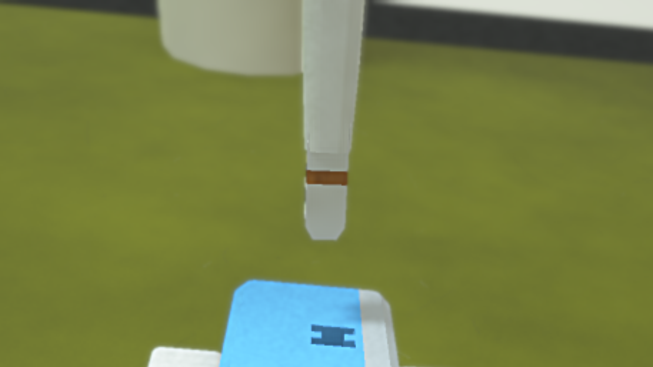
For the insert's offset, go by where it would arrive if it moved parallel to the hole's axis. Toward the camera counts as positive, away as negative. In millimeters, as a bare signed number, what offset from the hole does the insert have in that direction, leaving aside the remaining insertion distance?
-4
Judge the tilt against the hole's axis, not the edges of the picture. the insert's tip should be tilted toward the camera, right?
no
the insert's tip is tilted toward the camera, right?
yes
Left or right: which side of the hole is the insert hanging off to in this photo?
left
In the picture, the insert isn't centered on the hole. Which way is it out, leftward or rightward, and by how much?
Leftward, 2 mm
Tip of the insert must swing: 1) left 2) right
1
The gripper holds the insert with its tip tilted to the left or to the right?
The tip is tilted to the right.
